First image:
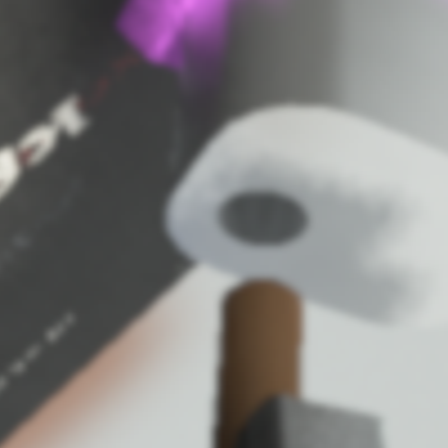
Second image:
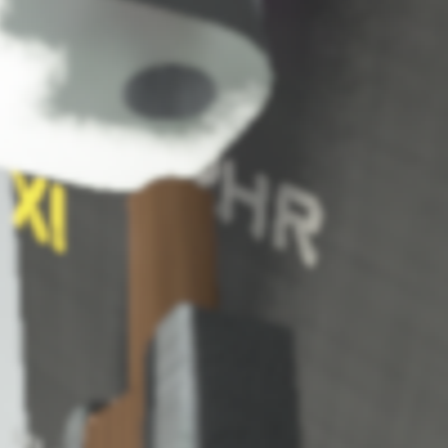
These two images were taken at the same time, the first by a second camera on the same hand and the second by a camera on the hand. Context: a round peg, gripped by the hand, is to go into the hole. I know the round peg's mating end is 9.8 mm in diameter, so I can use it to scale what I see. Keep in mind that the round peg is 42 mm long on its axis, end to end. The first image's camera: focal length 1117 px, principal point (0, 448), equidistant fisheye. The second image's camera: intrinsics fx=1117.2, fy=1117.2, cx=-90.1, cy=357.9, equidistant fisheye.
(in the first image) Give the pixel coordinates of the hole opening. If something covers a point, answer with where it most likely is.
(262, 219)
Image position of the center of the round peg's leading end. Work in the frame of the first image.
(262, 294)
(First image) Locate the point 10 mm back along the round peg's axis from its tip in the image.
(259, 366)
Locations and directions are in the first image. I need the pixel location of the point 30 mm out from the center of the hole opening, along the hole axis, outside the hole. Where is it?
(248, 436)
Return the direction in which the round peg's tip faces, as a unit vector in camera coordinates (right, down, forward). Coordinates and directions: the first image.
[0.16, -0.88, 0.45]
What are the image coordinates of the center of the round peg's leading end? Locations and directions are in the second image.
(170, 188)
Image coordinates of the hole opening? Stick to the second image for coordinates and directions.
(169, 93)
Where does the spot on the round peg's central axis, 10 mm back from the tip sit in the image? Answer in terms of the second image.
(173, 267)
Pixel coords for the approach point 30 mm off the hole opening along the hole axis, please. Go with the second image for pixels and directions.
(183, 323)
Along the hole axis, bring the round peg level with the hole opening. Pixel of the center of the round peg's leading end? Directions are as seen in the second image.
(165, 102)
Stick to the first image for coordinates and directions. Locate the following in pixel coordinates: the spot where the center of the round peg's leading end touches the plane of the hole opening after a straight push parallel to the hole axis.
(266, 211)
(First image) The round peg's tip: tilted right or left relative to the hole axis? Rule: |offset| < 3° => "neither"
neither
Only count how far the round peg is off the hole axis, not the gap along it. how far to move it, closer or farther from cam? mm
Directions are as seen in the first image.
farther, 1.7 mm
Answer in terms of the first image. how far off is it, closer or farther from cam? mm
closer, 1.7 mm
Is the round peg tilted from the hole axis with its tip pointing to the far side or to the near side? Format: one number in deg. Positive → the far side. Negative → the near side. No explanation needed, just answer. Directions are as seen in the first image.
2
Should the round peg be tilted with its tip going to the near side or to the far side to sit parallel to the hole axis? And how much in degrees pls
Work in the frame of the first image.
Near side, 2°
